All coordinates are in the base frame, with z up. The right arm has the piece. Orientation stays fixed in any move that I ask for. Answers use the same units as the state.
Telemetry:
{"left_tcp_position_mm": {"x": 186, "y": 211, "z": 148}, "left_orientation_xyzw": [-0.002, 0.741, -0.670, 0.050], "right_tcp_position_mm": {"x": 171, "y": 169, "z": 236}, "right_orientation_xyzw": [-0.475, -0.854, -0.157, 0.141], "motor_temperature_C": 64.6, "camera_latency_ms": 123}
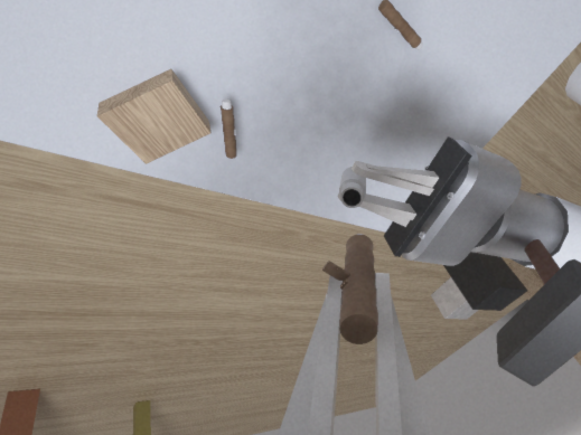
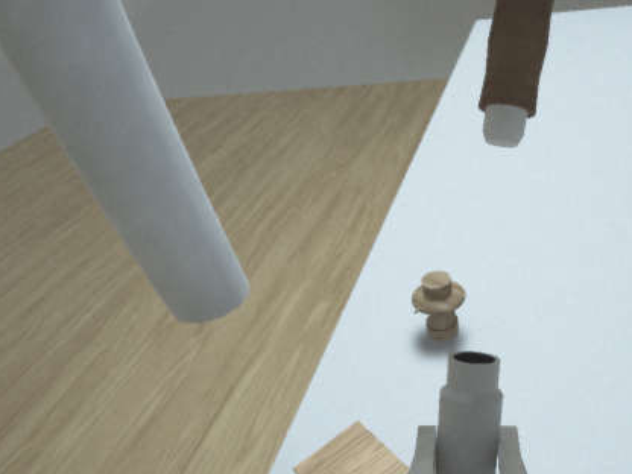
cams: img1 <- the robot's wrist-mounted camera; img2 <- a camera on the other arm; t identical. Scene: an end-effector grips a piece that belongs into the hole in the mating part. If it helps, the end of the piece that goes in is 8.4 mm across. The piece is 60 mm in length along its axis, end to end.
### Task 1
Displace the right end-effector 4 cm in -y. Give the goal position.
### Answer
{"x": 171, "y": 129, "z": 236}
